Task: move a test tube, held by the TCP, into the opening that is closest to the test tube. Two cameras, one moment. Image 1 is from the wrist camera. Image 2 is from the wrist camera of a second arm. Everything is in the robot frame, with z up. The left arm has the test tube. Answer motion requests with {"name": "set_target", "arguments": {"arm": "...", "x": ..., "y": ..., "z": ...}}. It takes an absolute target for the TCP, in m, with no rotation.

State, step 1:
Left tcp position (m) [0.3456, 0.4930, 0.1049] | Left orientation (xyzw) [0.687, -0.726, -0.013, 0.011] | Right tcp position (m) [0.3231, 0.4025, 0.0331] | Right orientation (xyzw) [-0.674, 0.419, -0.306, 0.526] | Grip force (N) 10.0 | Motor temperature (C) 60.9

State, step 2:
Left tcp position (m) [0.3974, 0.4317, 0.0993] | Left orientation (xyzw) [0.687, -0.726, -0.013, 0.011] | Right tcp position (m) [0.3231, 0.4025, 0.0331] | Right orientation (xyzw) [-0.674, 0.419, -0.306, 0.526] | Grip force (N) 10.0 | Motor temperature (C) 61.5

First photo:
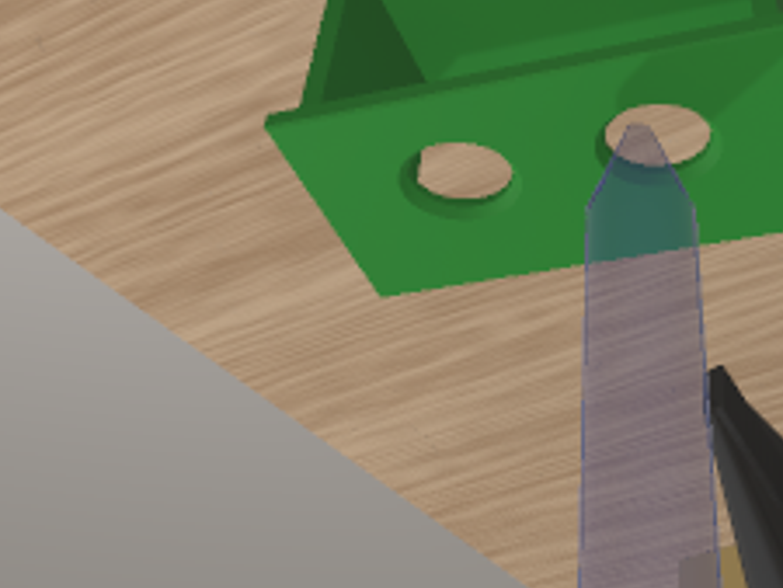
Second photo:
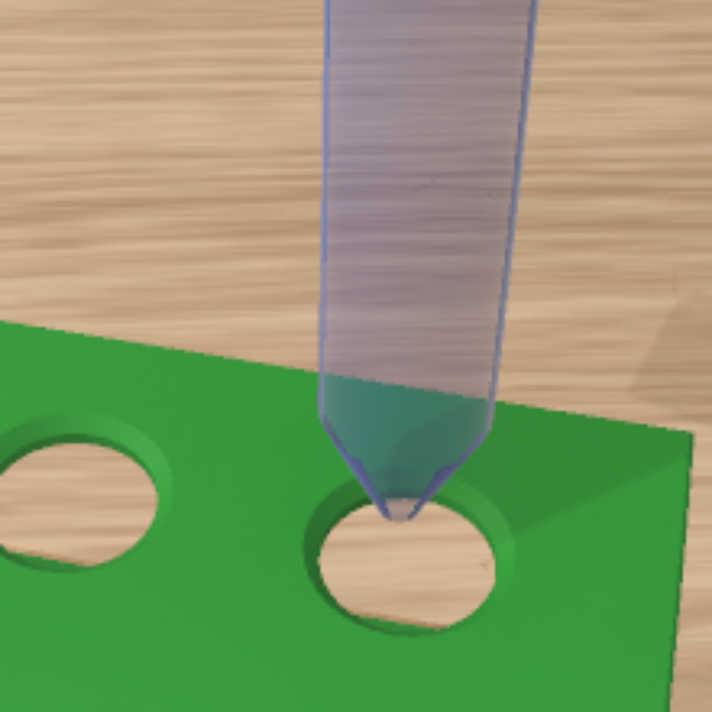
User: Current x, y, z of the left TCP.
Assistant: [0.3974, 0.4317, 0.0993]

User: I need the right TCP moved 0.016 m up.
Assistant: {"name": "set_target", "arguments": {"arm": "right", "x": 0.3231, "y": 0.4025, "z": 0.0491}}

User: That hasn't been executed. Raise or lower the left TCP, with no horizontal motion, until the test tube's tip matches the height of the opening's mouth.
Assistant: {"name": "set_target", "arguments": {"arm": "left", "x": 0.3974, "y": 0.4317, "z": 0.0991}}
